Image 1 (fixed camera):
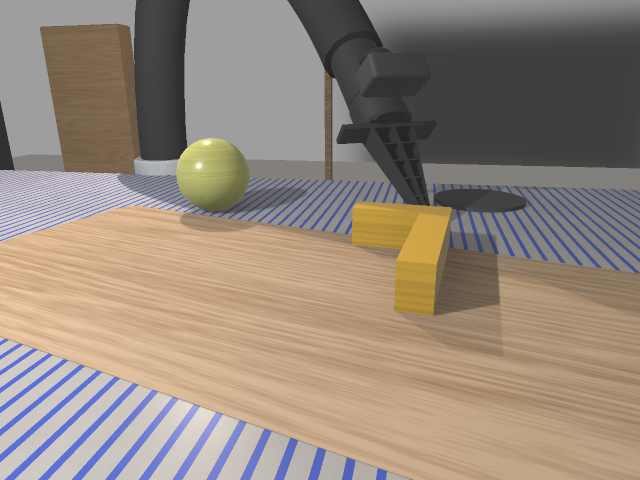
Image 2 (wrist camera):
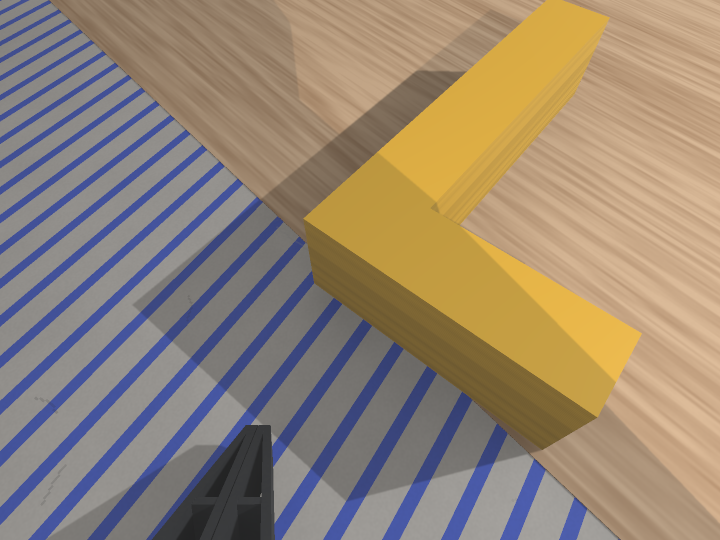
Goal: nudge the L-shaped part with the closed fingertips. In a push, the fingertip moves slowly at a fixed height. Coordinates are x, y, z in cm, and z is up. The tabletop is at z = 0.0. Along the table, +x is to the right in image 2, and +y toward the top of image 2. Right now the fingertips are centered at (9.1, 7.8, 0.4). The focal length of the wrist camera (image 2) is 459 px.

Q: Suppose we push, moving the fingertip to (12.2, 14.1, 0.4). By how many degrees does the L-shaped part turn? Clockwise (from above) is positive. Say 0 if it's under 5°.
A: 10
